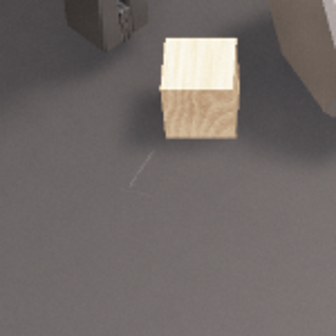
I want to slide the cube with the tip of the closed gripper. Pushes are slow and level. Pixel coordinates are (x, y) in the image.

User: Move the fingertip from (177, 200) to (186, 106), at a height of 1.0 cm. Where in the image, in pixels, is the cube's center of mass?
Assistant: (200, 87)

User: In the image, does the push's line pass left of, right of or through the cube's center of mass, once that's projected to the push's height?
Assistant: Left of it

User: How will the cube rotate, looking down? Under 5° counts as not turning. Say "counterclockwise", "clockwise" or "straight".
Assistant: clockwise
